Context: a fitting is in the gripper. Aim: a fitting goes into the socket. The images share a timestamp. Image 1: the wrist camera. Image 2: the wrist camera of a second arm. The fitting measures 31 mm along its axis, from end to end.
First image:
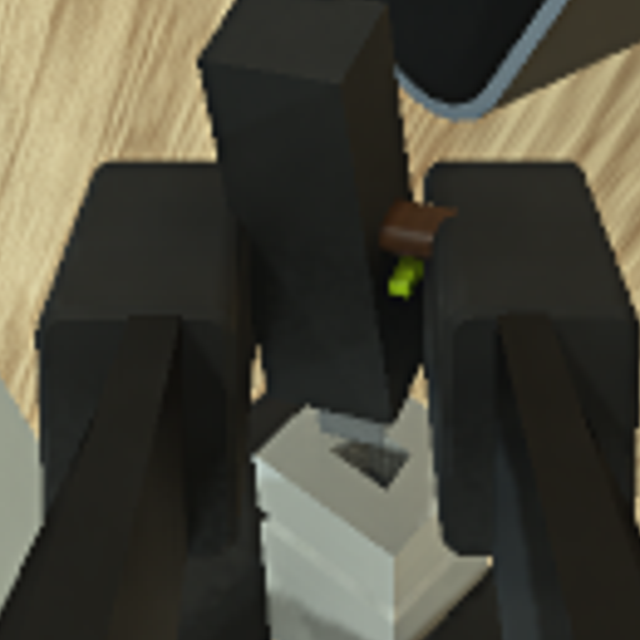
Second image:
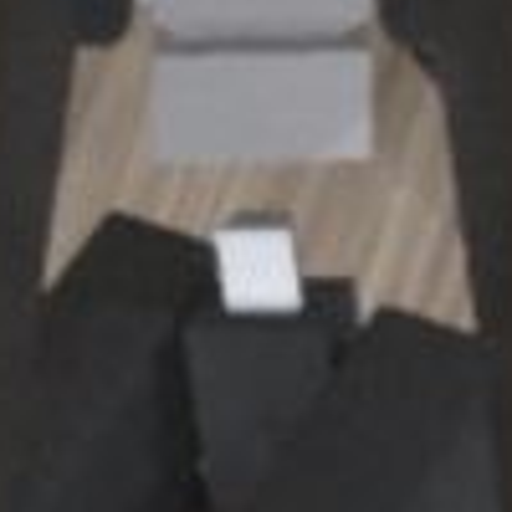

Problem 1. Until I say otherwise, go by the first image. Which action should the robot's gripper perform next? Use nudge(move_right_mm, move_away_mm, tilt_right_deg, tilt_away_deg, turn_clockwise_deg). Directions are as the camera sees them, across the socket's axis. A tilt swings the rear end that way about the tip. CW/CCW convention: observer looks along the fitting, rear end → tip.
nudge(0.8, 1.0, 5, -5, 20)
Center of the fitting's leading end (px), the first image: x=360, y=424
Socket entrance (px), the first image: x=374, y=454
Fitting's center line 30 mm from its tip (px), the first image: x=294, y=40
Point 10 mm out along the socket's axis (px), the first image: x=372, y=355
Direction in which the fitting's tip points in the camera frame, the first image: [0.12, 0.75, 0.65]
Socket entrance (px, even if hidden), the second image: x=258, y=128
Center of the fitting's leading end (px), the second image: x=258, y=218
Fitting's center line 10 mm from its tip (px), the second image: x=284, y=391
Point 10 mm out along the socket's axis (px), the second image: x=259, y=303
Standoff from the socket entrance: 5 mm
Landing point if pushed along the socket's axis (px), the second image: x=258, y=137
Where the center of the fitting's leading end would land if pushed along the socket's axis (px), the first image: x=361, y=468
